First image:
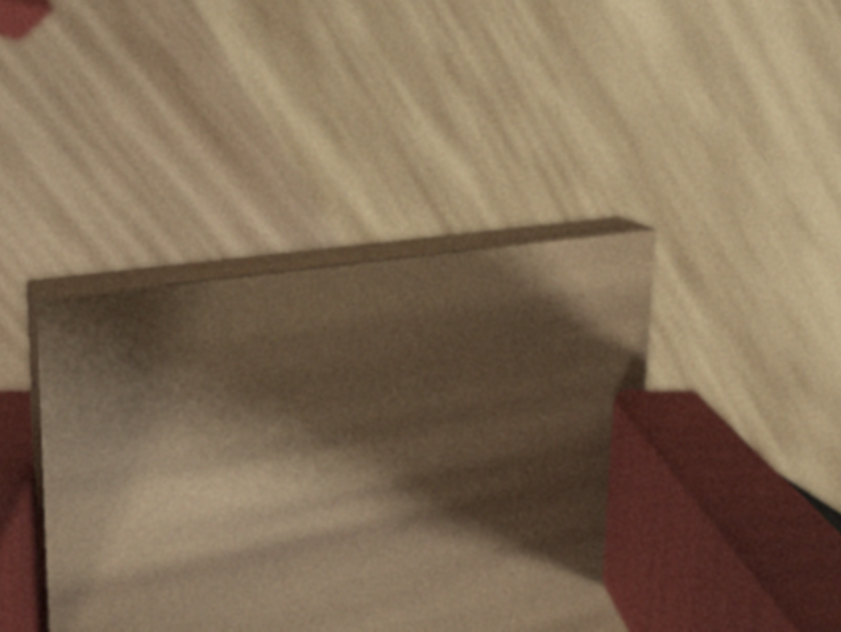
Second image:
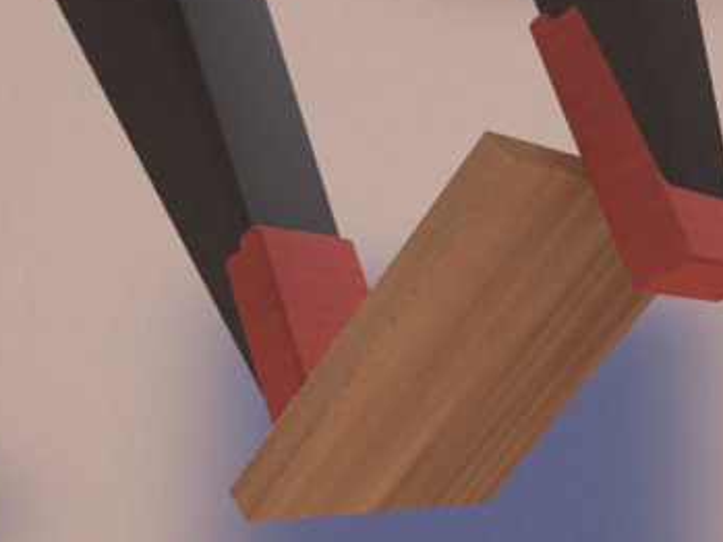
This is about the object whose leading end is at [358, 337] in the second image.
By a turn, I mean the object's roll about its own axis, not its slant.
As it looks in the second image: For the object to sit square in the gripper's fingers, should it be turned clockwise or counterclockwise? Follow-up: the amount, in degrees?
Clockwise, 21 degrees

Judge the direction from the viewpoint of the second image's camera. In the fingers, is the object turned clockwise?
No
